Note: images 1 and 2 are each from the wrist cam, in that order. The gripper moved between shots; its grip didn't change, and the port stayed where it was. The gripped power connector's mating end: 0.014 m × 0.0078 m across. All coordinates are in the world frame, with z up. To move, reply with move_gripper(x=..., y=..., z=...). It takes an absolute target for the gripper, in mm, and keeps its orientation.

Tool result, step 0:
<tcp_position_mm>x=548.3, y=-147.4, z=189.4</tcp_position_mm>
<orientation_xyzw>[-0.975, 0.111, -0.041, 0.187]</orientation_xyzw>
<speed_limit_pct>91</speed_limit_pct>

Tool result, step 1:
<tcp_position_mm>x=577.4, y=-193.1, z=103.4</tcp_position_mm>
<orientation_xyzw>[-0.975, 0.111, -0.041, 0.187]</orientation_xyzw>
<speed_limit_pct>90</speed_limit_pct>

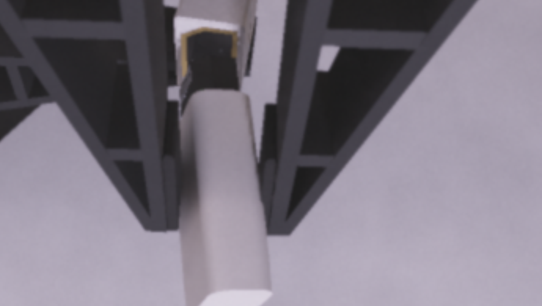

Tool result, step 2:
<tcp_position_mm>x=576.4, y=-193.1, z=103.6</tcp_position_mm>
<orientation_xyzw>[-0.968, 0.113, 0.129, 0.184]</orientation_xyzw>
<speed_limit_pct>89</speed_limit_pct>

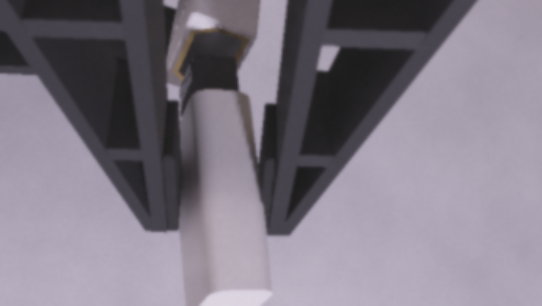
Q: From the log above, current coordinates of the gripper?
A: x=576.4, y=-193.1, z=103.6
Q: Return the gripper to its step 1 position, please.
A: move_gripper(x=577.4, y=-193.1, z=103.4)
